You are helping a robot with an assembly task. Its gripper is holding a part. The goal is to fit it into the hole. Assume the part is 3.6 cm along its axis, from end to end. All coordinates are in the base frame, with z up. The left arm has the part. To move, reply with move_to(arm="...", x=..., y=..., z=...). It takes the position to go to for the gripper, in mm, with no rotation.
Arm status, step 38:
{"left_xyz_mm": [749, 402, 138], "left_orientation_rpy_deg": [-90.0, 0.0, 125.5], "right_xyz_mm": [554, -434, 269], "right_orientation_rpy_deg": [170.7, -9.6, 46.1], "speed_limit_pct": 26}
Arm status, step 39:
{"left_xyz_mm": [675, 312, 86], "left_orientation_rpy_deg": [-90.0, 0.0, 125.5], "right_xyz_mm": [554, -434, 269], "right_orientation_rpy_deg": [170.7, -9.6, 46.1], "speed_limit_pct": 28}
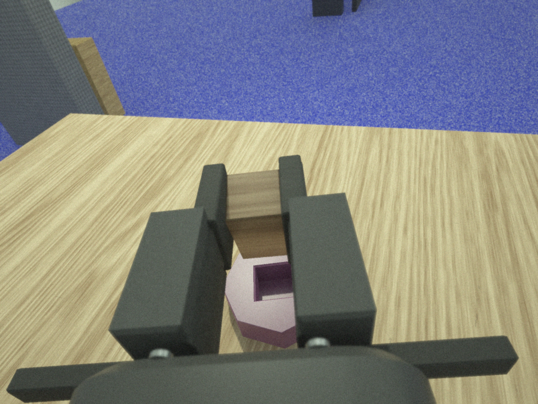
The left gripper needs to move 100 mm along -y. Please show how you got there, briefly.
Now at [675, 312, 86]
Move by [0, -100, 0]
x: 675 + 0 = 675
y: 312 - 100 = 212
z: 86 + 0 = 86
So: move_to(arm="left", x=675, y=212, z=86)

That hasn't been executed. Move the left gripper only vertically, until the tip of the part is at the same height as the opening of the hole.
move_to(arm="left", x=675, y=312, z=45)
